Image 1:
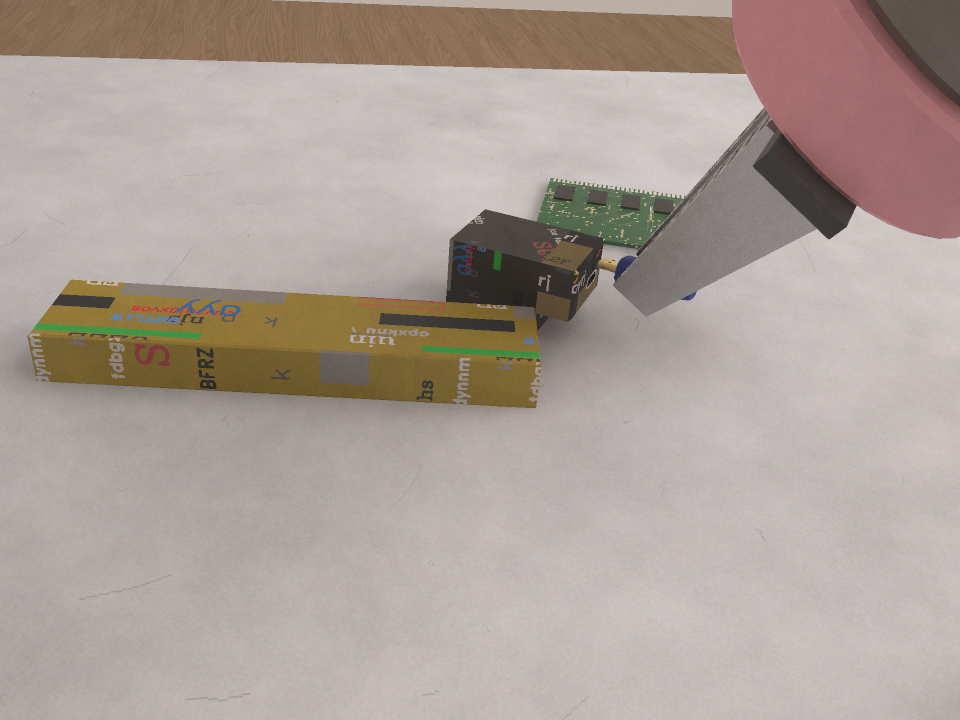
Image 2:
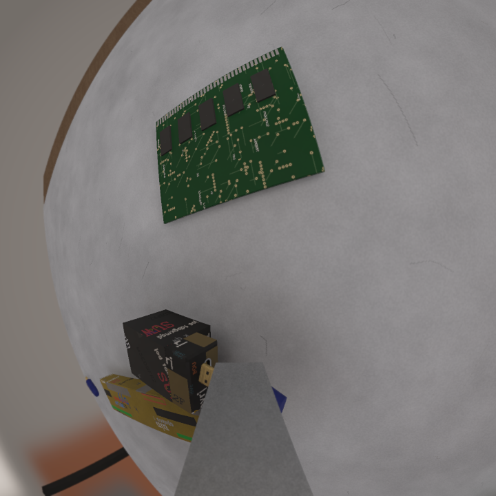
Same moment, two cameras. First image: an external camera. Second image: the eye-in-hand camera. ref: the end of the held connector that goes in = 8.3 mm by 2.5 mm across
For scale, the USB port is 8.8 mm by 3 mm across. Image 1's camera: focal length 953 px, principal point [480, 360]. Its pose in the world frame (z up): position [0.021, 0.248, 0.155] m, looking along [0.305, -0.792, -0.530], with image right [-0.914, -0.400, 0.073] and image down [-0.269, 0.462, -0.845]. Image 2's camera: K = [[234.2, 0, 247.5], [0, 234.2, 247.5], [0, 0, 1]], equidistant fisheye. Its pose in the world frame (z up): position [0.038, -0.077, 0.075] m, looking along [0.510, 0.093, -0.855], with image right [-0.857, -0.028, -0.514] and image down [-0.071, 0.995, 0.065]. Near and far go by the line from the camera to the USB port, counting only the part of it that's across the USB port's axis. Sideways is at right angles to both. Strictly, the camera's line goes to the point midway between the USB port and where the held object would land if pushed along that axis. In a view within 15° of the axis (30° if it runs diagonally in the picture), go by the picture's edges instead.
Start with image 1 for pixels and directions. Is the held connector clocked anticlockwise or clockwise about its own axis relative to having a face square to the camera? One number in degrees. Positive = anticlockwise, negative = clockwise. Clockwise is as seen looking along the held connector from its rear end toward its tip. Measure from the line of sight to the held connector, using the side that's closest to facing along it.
15
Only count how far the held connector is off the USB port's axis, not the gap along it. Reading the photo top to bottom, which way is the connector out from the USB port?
Toward the top
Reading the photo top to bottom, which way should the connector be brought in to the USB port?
Toward the bottom
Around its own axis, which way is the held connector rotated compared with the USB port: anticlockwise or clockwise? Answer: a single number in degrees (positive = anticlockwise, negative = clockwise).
-12
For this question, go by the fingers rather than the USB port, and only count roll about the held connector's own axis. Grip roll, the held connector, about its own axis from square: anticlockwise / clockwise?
clockwise
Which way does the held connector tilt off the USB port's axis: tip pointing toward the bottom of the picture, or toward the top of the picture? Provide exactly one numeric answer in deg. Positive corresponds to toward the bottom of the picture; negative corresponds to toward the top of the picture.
-2
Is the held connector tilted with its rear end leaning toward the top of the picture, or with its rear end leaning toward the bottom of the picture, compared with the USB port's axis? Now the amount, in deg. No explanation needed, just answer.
2° down
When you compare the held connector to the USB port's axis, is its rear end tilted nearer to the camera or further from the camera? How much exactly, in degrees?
5° nearer
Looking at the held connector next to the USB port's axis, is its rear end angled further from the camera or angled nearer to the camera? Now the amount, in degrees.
5° nearer
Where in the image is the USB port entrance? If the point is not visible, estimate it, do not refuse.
[591, 278]
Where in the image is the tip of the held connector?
[601, 262]
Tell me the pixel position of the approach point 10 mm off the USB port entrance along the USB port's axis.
[620, 286]
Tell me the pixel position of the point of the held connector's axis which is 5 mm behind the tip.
[615, 266]
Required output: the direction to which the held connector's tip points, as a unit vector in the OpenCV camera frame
[-0.87, -0.31, 0.37]
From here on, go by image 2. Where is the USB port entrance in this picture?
[207, 369]
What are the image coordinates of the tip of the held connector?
[201, 372]
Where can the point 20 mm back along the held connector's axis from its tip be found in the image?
[249, 396]
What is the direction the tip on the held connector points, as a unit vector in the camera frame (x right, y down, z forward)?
[-0.85, -0.16, 0.50]
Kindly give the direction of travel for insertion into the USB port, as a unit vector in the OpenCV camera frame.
[-0.86, -0.07, 0.51]
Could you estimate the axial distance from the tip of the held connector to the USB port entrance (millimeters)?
1.8
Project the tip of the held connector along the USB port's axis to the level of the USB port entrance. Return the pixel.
[198, 370]
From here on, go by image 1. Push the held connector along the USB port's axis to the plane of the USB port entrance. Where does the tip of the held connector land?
[595, 261]
